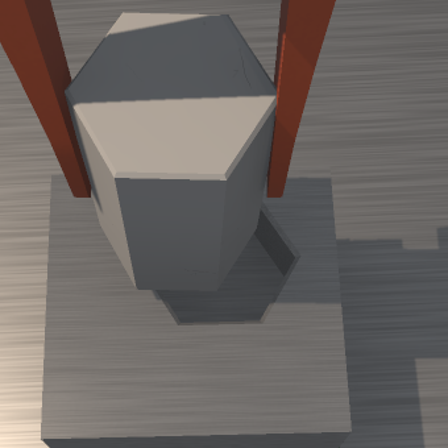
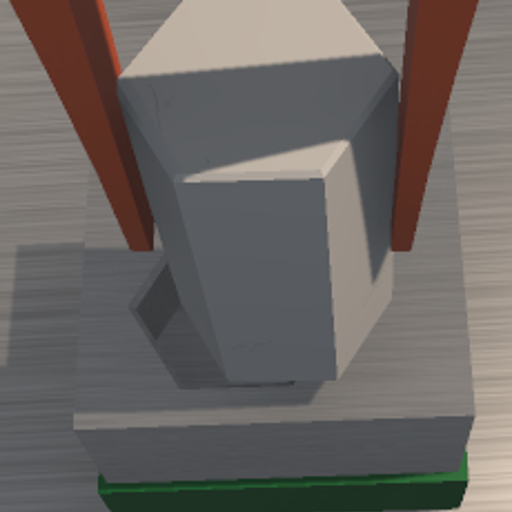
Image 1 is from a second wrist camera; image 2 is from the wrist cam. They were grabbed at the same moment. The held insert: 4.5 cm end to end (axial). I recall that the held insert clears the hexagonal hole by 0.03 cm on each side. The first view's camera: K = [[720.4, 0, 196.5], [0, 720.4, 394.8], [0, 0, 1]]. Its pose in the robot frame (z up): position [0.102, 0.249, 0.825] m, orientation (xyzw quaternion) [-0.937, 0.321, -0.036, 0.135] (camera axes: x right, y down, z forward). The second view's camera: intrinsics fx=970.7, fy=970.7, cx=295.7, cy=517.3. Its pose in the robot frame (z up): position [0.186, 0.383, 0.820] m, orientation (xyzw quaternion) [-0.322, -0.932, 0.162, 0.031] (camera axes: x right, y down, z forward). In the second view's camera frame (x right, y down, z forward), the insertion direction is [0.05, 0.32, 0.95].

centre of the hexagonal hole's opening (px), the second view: (236, 301)
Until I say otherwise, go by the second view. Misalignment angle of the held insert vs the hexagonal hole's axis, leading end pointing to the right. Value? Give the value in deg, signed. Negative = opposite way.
1
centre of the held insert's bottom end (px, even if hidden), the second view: (285, 302)
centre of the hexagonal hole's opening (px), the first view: (218, 257)
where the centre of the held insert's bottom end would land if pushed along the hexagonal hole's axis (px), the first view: (179, 241)
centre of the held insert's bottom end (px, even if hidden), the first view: (178, 228)
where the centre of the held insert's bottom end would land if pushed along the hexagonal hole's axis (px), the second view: (287, 322)
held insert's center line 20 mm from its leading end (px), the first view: (176, 178)
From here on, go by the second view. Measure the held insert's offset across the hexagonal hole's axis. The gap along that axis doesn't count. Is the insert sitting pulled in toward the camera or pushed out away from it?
Pulled in toward the camera, 5.2 mm.
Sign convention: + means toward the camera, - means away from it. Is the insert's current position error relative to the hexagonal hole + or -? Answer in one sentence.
The error is +.
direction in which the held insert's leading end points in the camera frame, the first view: [-0.01, 0.23, 0.97]
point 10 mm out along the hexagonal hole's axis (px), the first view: (218, 235)
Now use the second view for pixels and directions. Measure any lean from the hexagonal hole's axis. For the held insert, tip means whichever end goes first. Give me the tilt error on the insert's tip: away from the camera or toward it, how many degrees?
Toward the camera, 3°
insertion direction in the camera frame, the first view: [0.02, 0.28, 0.96]
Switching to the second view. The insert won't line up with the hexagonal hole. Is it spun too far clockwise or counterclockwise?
It's spun 2° too far clockwise.
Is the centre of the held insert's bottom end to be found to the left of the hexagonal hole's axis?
no
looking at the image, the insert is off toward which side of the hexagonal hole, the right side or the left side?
the right side
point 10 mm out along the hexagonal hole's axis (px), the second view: (229, 267)
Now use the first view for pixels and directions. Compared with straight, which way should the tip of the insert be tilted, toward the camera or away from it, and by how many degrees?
Toward the camera, 3°
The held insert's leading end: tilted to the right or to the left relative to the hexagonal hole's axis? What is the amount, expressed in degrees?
left, 1 deg
